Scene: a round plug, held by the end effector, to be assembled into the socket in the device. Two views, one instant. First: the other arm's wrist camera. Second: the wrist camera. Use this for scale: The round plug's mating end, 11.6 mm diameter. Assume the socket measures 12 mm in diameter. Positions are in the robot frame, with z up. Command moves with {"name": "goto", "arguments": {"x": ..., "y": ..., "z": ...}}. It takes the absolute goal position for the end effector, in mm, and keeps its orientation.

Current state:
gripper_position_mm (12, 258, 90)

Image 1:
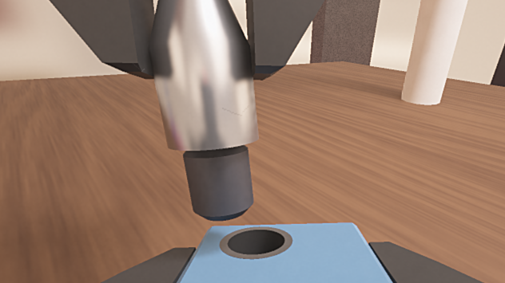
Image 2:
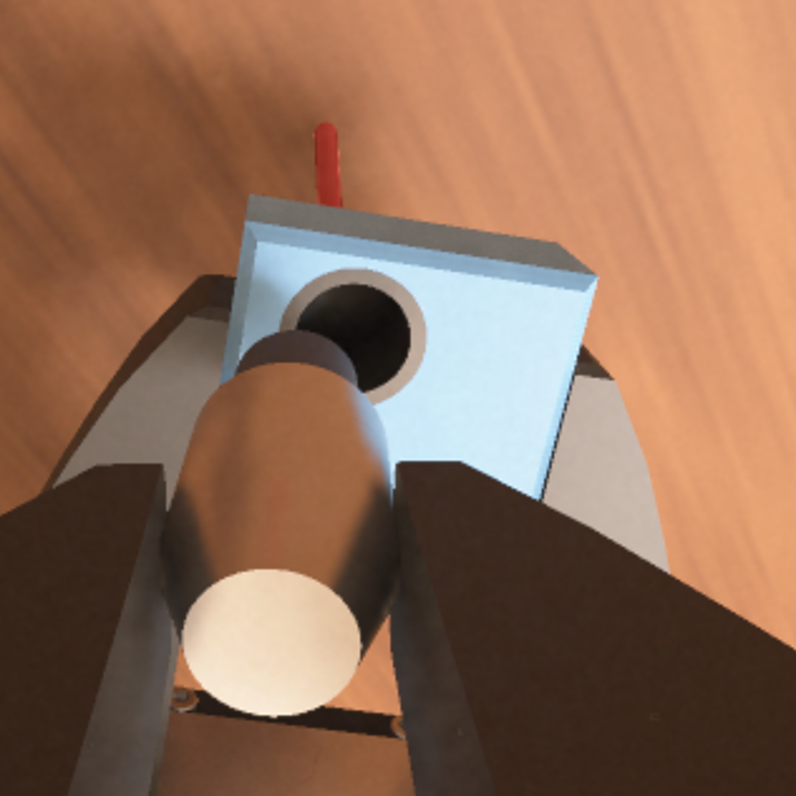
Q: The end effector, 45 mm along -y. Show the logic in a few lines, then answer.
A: Now at (12, 258, 90)
Move by (0, -45, 0)
x: 12 + 0 = 12
y: 258 - 45 = 213
z: 90 + 0 = 90
=> {"name": "goto", "arguments": {"x": 12, "y": 213, "z": 90}}
